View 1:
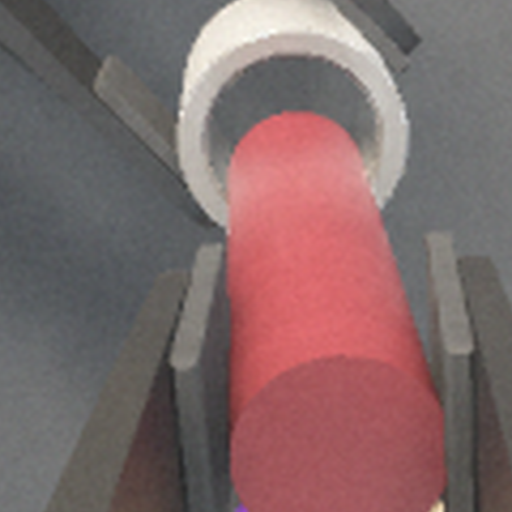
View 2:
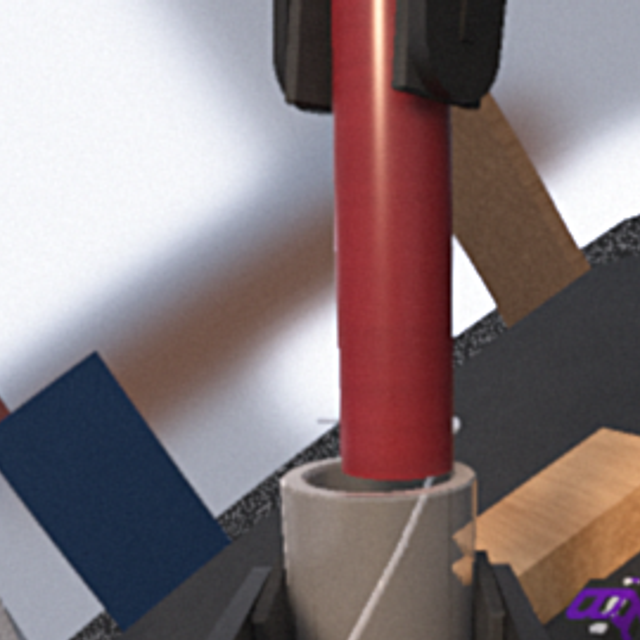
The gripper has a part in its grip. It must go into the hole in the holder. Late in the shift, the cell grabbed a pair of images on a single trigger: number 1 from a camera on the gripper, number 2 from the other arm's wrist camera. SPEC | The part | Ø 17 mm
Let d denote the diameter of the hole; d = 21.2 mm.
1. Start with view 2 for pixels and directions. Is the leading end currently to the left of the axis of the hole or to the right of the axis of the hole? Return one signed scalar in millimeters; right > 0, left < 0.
2.9
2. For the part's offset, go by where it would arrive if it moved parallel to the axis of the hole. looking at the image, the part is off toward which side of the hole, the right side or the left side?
the right side
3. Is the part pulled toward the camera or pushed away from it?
pushed
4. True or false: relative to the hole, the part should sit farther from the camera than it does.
False
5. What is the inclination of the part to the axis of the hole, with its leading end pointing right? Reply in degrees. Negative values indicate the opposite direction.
0
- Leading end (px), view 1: (296, 178)
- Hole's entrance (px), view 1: (293, 142)
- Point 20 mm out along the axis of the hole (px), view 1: (300, 188)
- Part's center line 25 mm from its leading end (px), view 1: (306, 243)
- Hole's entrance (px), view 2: (378, 473)
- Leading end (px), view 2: (397, 466)
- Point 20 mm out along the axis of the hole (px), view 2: (375, 336)
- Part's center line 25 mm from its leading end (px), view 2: (394, 299)
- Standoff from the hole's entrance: 0.2 mm
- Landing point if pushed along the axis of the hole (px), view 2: (397, 467)
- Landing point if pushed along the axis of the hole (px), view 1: (296, 178)
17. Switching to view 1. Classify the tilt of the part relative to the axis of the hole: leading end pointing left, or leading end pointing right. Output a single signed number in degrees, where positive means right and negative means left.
0
